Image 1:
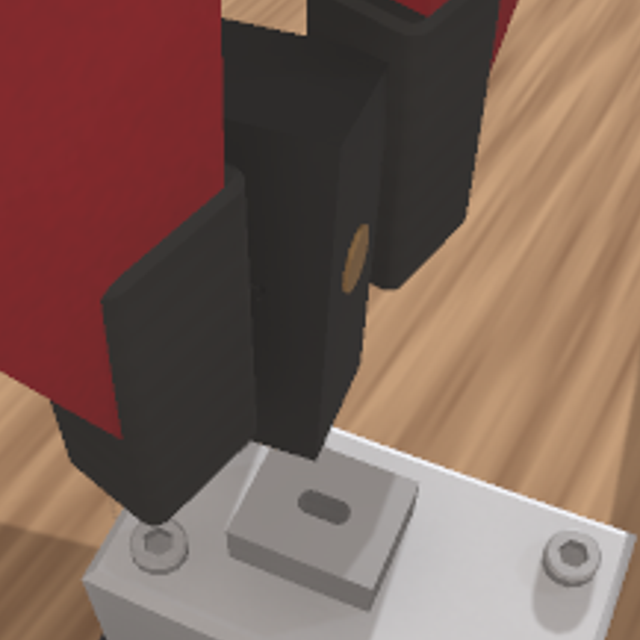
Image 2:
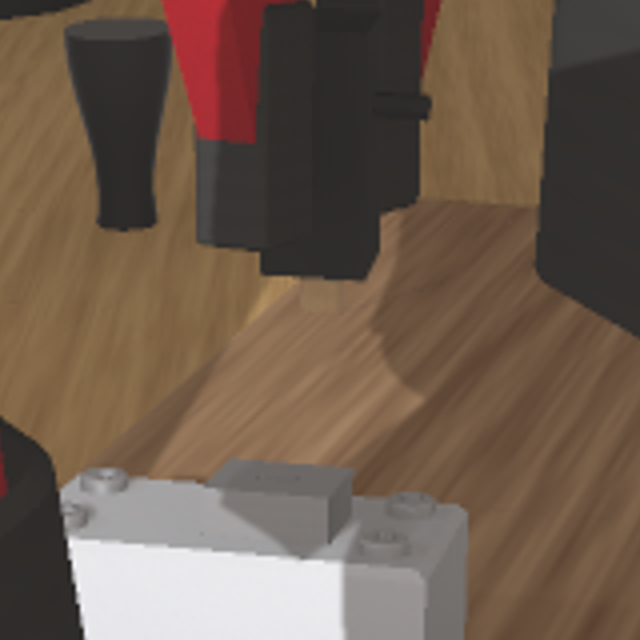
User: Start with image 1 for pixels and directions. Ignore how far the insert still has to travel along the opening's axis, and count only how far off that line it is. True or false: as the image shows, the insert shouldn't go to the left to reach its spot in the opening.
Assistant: True

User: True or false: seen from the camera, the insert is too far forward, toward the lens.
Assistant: True

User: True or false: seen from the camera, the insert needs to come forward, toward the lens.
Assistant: False

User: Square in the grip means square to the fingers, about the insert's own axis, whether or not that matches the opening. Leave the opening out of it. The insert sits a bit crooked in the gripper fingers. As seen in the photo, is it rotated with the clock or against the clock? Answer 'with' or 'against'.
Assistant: against

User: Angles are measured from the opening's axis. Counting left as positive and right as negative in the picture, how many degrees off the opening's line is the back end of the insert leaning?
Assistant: -2°

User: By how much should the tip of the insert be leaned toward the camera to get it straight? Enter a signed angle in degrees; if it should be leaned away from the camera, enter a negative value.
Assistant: -8°

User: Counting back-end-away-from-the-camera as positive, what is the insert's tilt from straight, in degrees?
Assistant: 8 degrees

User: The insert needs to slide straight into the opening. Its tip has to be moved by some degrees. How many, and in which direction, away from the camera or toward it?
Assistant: 8 degrees, away from the camera.
